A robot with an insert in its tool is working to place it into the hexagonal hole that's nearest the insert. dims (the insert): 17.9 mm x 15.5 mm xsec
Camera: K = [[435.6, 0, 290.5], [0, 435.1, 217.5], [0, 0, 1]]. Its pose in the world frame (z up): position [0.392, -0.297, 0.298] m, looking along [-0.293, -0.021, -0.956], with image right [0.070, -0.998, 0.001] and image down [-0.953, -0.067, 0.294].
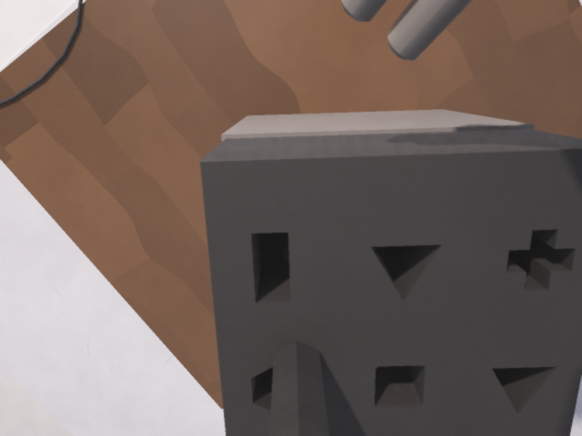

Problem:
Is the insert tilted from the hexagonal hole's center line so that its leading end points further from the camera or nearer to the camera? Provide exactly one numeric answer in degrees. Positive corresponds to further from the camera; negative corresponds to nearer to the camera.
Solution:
0
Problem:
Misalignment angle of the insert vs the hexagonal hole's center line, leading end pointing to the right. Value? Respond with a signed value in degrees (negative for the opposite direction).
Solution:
0
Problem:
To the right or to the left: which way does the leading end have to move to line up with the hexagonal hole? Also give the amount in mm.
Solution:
left, 6.7 mm
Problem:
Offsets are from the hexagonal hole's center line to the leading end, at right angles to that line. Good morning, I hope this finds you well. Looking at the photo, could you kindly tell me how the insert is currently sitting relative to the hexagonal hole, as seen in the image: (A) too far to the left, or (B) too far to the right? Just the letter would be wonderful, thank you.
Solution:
B
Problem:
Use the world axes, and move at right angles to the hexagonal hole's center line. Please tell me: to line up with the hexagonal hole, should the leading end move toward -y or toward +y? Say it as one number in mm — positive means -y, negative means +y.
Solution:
-6.0
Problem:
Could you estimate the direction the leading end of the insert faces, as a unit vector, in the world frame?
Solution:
[0.00, 0.00, -1.00]
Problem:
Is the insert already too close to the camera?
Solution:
Yes
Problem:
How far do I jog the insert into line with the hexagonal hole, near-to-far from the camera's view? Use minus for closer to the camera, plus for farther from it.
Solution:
+11.9 mm
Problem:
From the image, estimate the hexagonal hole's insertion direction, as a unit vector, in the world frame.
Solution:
[0.00, 0.00, -1.00]
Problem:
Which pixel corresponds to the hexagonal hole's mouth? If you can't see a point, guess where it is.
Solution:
(277, 390)
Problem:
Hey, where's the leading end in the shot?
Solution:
(296, 361)
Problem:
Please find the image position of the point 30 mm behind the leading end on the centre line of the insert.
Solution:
(298, 427)
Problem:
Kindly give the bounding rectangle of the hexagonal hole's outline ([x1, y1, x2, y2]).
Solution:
[251, 366, 303, 412]
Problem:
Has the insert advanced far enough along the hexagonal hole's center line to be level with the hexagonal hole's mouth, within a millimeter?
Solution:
yes
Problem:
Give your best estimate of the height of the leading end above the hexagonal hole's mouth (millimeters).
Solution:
0.2 mm
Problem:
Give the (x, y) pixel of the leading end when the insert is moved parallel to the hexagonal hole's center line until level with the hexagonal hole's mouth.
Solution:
(296, 361)
